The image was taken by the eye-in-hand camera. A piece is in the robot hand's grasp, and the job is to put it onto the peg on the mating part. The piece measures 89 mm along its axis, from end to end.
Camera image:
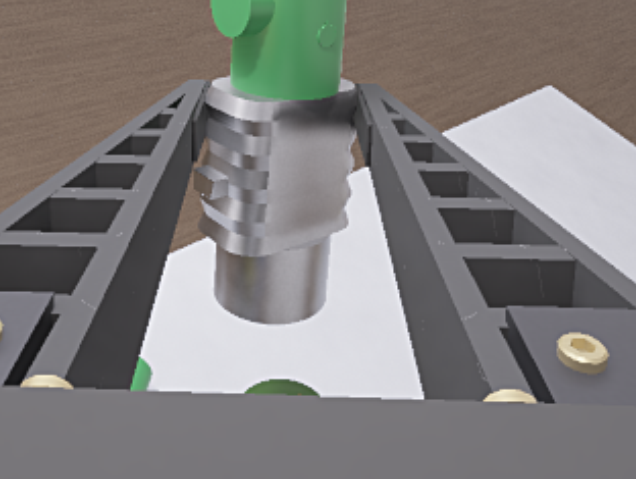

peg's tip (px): (281, 409)
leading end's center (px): (269, 292)
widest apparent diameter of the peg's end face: 90 px
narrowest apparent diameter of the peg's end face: 65 px
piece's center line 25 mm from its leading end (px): (276, 196)
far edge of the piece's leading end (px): (270, 263)
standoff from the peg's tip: 30 mm
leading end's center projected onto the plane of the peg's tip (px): (267, 398)
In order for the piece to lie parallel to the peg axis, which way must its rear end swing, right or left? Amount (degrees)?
3 degrees left
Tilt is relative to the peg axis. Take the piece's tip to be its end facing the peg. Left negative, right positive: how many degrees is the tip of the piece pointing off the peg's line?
-3°
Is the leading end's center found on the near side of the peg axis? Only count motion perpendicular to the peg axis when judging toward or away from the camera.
no
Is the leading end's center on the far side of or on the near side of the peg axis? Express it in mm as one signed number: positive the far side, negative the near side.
4
